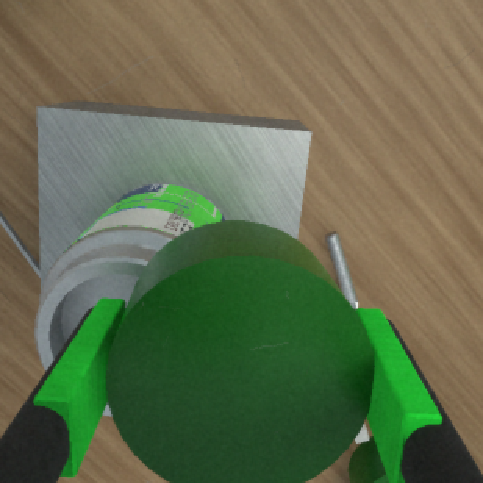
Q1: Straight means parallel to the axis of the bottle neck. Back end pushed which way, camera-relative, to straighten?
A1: Away from the camera.

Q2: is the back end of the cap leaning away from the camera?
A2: no

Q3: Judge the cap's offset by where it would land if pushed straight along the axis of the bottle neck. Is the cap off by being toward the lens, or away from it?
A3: Toward the lens, 16.4 mm.

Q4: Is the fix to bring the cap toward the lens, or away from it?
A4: Away from the lens, 16.4 mm.

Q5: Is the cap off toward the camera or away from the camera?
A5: toward the camera

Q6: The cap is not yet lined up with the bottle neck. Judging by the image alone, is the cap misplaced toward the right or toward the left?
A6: Toward the right

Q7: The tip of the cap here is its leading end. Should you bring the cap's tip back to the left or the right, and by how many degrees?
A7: The right, 3°
